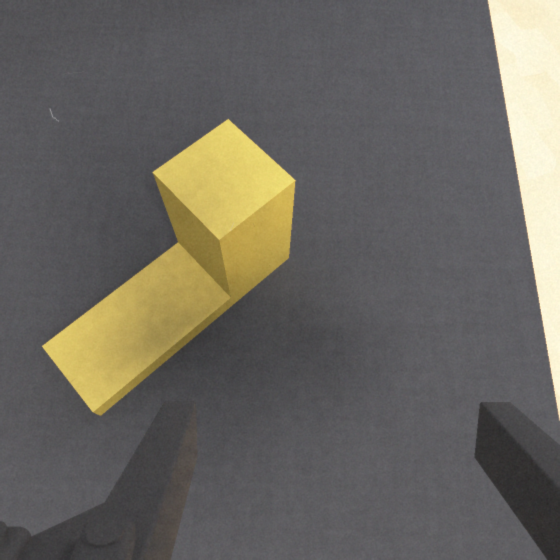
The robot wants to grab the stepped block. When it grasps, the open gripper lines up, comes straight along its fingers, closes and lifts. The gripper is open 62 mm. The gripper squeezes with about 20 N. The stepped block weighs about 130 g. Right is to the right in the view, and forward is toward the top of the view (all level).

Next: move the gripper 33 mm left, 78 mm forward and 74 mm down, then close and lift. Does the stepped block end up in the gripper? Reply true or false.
false

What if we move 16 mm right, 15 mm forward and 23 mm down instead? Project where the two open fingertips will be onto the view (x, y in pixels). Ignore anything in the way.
(268, 382) and (492, 382)

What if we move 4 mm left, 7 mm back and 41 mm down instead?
(200, 470) and (412, 470)

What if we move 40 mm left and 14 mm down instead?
(40, 436) and (293, 436)

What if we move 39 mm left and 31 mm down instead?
(69, 442) and (294, 442)
